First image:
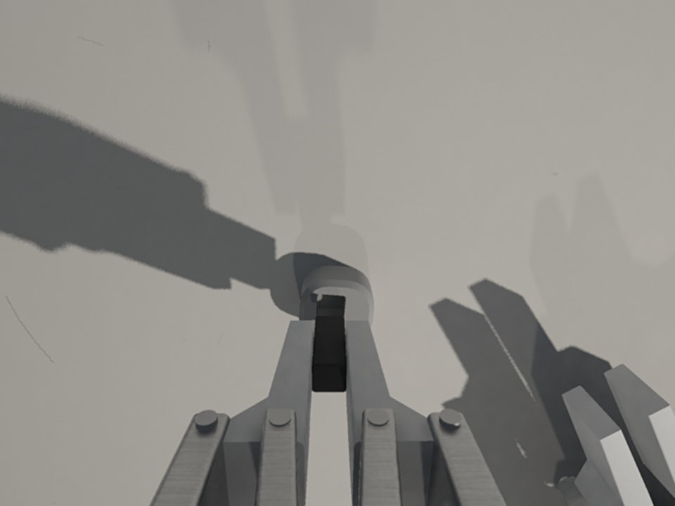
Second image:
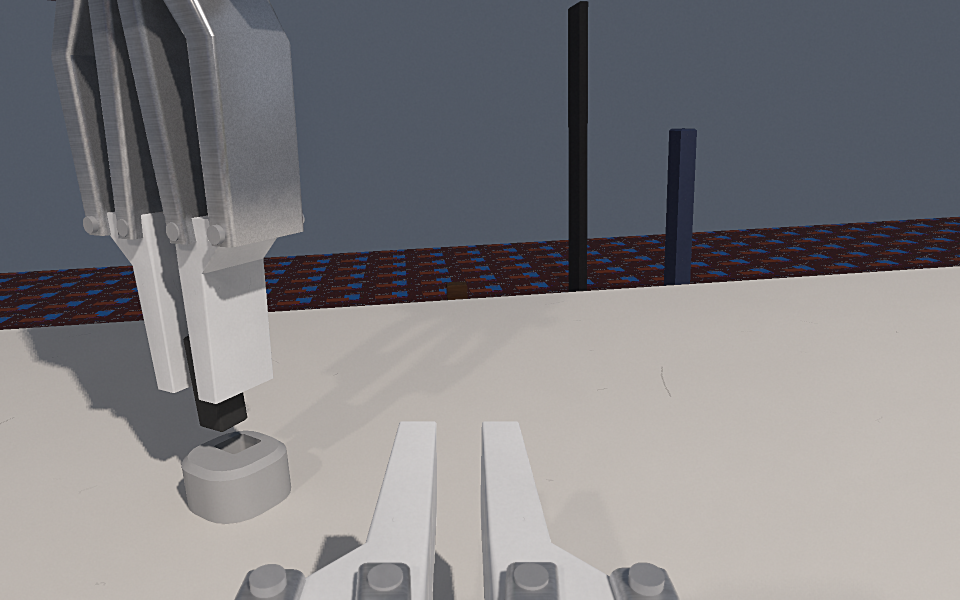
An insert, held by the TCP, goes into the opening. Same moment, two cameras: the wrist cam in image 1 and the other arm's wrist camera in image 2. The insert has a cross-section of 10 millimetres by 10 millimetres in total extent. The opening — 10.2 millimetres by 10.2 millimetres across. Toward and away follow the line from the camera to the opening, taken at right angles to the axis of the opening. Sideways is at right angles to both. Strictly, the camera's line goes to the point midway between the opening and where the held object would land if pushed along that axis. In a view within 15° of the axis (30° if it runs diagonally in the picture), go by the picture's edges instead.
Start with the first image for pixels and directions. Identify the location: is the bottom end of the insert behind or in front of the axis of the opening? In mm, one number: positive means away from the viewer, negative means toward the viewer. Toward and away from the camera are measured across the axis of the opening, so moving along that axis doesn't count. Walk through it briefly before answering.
The first image: tip at (329, 327), opening at (330, 307)
The second image: tip at (224, 422), opening at (237, 443)
Let g be the gap along the axis, d the offset away from the first image's camera, and s the offset to the right in the first image
s ≈ -0.3 mm
In the first image it looks 6.8 mm out along the axis: 0.46 g + 0.89 d = 6.8
In the second image it looks 6.6 mm out along the axis: 0.91 g - 0.26 d - 0.33 s = 6.6
Solving: g = 8.1 mm, d = 3.4 mm
Answer: 3.4
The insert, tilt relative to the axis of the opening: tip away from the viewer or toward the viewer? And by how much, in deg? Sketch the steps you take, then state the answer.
If it were straight, the insert would be seen about 30° from end-on
It's seen about 32° from end-on
Its back end leans 32 - 30 = 2° away from the viewer, so its tip points toward the viewer
Answer: 2° toward
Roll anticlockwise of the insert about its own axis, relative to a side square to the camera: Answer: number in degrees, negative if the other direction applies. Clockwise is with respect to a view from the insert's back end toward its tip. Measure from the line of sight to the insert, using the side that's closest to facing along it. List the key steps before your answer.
Across its tip, its midline runs from (316, 327) to (342, 327)
Square to the camera, that would run from (316, 327) to (342, 327)
So it's rolled about 0°
Answer: 0
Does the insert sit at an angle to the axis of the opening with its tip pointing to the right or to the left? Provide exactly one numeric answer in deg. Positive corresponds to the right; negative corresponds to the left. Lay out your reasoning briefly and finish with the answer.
Tip at (329, 327)
20 mm back along its center line: (329, 363)
If it were straight, that would be at (329, 361)
The difference has a component of 0.3 px to the left
At about 3.34 px/mm, that's 0.3 / 3.34 = 0.1 mm
Its back end leans asin(0.1 / 20) = 0° that way
Answer: 0
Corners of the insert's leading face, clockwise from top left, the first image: (316, 316), (343, 316), (342, 338), (316, 338)
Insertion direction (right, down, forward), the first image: [-0.02, -0.33, 0.94]
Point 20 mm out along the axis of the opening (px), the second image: (228, 380)
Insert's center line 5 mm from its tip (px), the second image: (221, 407)
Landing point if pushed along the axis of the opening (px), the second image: (228, 448)
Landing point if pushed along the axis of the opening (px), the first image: (329, 316)
